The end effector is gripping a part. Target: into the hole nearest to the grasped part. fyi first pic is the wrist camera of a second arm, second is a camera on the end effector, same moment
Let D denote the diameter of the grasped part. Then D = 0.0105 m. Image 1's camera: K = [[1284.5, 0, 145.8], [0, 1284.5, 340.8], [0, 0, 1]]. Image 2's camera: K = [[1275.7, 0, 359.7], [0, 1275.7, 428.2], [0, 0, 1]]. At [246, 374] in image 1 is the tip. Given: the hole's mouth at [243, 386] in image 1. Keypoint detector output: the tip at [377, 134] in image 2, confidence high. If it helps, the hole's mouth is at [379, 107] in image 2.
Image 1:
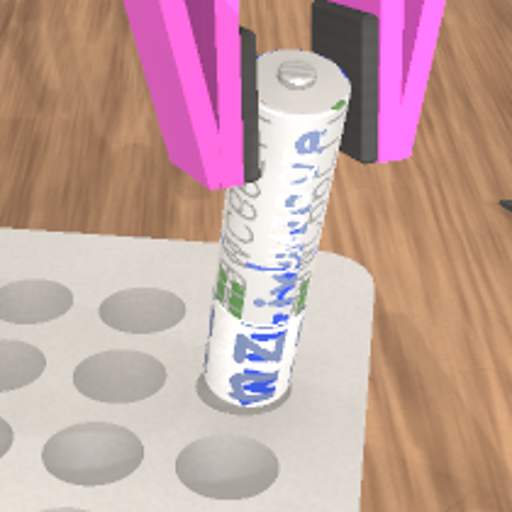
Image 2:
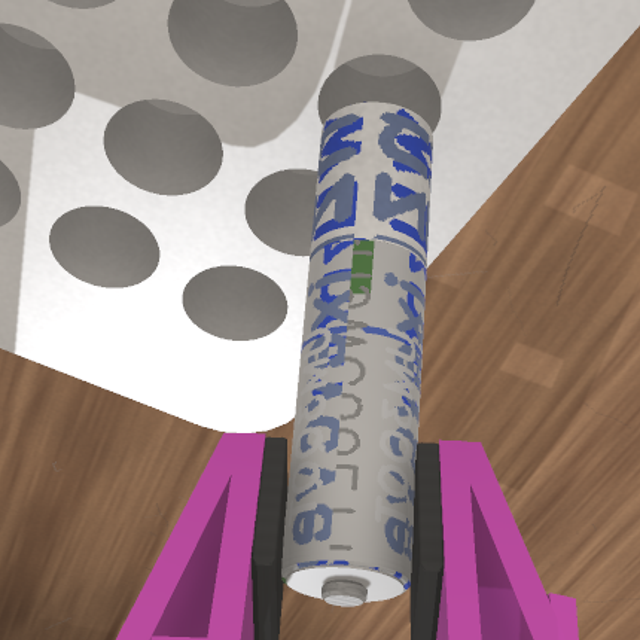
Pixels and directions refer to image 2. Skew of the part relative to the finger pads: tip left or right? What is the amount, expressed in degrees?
Right, 1.9°
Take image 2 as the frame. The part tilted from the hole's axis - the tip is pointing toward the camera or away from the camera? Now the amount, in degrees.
Toward, 16.0°
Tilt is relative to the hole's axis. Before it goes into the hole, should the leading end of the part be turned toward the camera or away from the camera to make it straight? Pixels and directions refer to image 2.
away
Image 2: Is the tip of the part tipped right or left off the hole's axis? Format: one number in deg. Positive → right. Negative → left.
1.2
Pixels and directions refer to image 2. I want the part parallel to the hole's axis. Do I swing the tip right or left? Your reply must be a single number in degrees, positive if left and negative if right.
1.2
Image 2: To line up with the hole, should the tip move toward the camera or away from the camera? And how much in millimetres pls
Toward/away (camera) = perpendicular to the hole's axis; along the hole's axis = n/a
Toward, 1 mm
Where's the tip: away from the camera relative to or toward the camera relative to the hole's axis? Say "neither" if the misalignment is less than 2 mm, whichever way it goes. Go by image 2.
neither
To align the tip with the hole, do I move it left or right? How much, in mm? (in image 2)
0 mm
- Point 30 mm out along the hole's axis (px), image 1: [249, 163]
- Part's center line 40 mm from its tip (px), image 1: [290, 113]
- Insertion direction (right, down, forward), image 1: [0.02, 0.83, 0.55]
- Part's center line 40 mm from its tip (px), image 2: [348, 538]
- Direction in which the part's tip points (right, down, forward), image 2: [0.06, -0.91, 0.40]
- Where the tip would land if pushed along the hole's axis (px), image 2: [378, 117]
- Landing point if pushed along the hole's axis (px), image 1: [246, 391]
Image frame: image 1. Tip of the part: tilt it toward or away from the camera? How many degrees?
Toward, 15.3°
